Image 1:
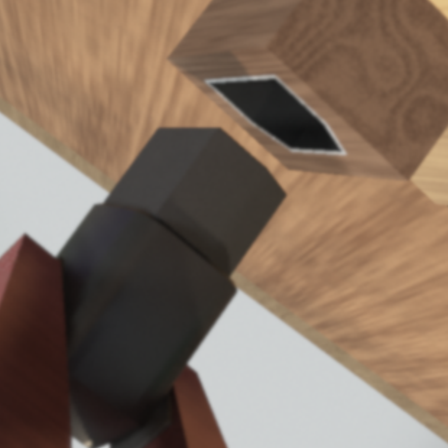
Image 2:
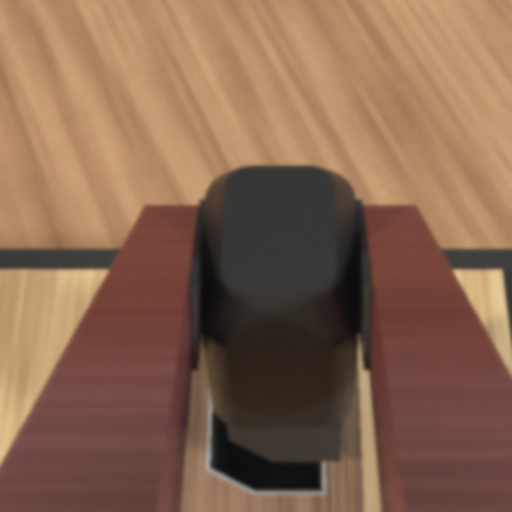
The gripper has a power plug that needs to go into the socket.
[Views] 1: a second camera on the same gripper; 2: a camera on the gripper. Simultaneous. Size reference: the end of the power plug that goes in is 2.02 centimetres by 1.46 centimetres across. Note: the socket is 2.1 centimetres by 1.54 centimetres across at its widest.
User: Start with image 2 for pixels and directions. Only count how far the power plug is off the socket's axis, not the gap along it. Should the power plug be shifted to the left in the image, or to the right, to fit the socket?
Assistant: It should be shifted to the left.
